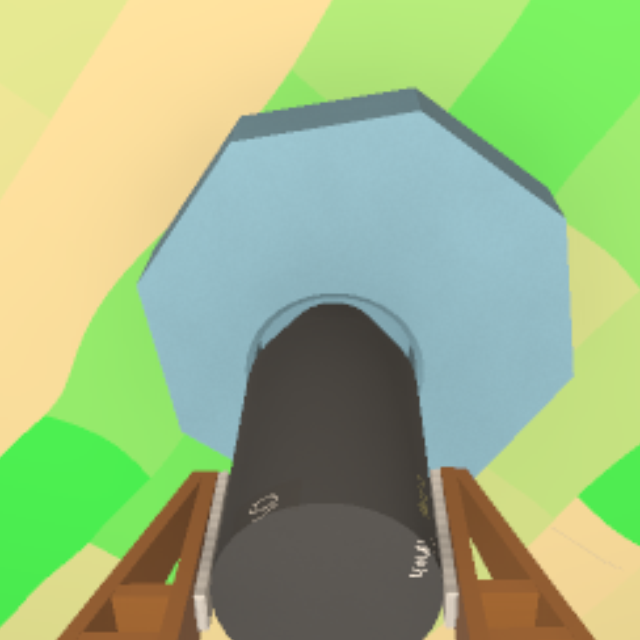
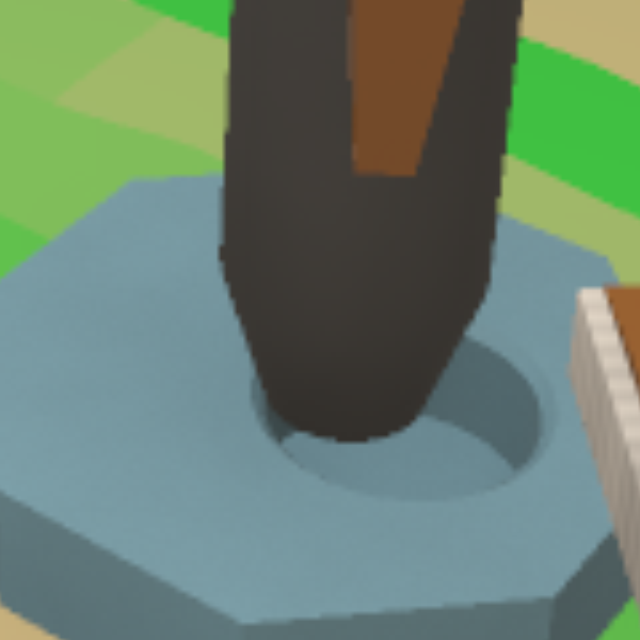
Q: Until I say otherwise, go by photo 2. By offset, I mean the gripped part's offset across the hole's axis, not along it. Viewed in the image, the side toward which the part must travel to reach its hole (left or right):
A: Right
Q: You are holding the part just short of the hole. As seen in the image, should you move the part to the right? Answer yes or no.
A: Yes
